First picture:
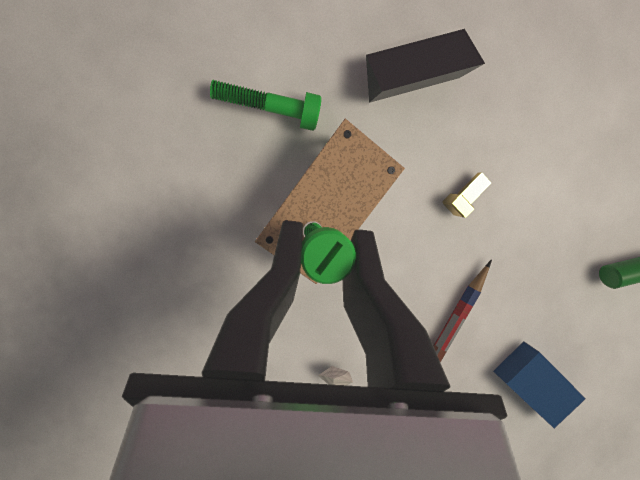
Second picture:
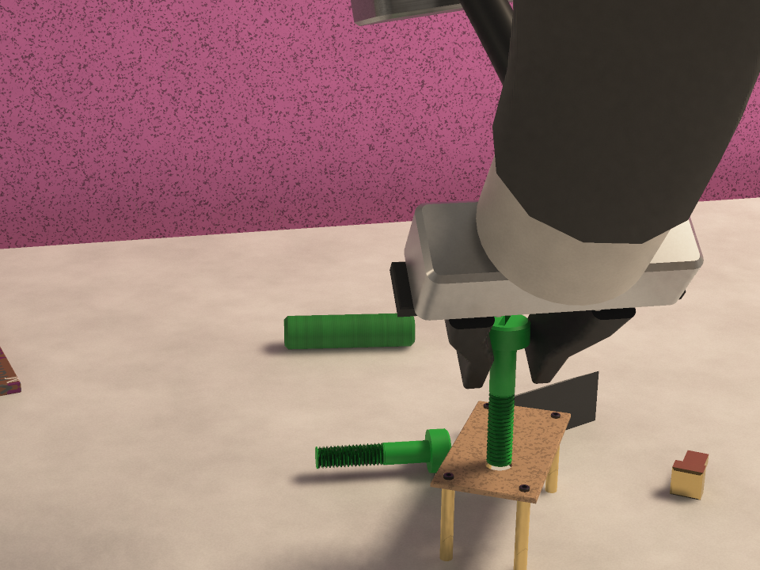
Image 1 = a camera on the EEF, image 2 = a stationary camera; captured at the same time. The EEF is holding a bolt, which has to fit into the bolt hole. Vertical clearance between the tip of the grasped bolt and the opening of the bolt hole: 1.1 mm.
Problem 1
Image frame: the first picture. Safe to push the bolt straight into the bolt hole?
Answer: Yes. It's lined up and straight, so slide it straight in.
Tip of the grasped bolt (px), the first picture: (313, 231)
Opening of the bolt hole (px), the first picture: (312, 231)
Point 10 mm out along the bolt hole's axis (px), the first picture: (314, 234)
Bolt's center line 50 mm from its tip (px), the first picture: (325, 253)
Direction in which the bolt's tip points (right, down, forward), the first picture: [-0.11, -0.18, 0.98]
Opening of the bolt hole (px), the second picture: (498, 464)
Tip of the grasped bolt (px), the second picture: (499, 461)
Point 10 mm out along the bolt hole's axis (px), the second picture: (499, 440)
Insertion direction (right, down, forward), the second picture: [-0.01, 0.94, 0.33]
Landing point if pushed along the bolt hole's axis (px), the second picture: (498, 464)
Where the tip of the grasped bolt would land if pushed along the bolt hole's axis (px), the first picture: (313, 231)

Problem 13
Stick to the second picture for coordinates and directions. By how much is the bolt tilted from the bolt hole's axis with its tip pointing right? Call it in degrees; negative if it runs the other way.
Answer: 0.2
